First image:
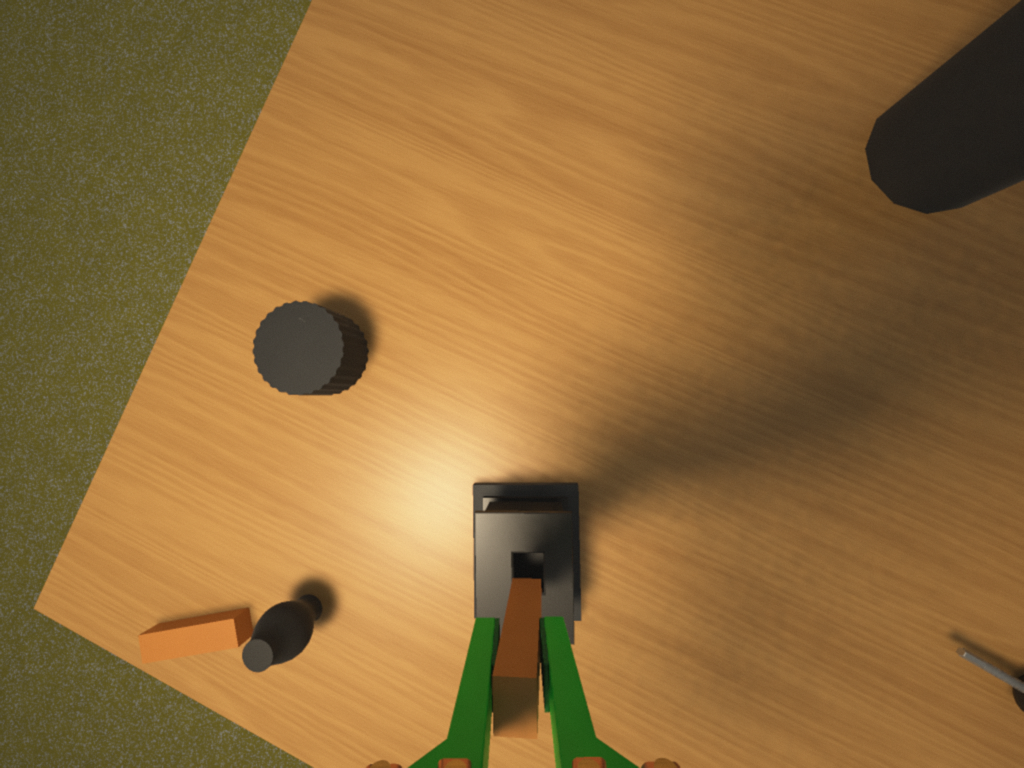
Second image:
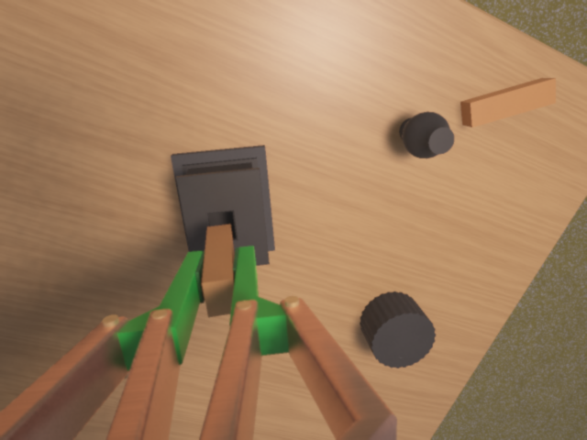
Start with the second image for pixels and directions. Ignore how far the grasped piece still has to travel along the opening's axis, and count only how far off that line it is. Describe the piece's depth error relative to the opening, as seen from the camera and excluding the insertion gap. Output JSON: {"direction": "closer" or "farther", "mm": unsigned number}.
{"direction": "closer", "mm": 1}
